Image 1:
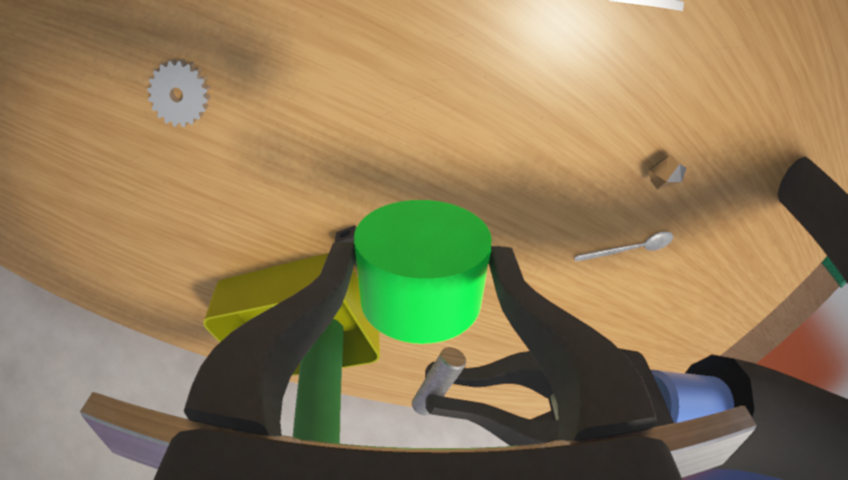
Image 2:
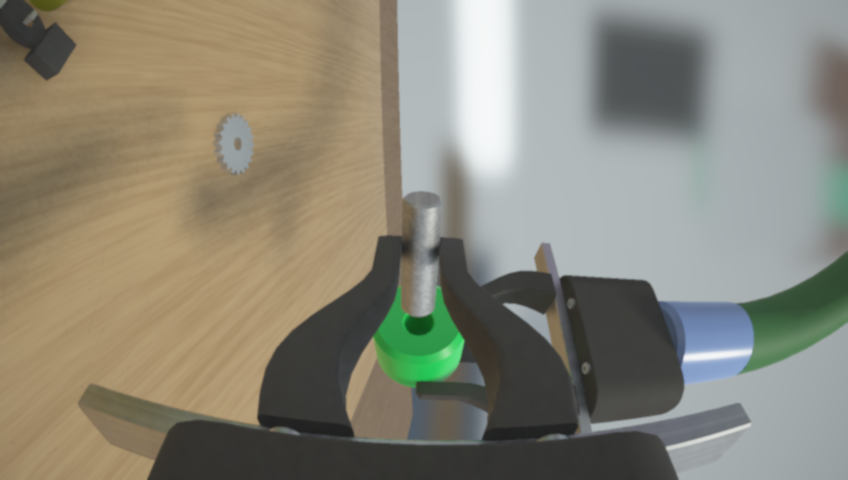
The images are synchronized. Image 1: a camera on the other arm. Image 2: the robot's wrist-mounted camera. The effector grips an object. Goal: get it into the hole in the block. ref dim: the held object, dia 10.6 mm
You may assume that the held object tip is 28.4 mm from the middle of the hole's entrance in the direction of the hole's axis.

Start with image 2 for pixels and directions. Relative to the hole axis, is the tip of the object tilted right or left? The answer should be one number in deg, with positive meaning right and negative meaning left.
-2
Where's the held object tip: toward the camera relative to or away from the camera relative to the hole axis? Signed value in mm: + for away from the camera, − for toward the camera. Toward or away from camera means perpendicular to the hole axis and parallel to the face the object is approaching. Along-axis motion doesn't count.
-11.3
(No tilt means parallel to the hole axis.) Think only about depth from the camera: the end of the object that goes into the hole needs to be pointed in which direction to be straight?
Away from the camera
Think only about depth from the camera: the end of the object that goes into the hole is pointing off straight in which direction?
Toward the camera
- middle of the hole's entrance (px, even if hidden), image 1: [426, 302]
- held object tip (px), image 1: [454, 357]
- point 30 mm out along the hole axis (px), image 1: [423, 359]
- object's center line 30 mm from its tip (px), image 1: [427, 398]
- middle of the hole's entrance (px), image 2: [418, 321]
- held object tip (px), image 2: [417, 306]
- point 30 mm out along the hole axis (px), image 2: [419, 275]
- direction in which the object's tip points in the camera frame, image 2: [-0.05, 0.87, 0.50]
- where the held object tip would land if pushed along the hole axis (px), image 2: [417, 347]
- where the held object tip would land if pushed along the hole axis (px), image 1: [461, 303]
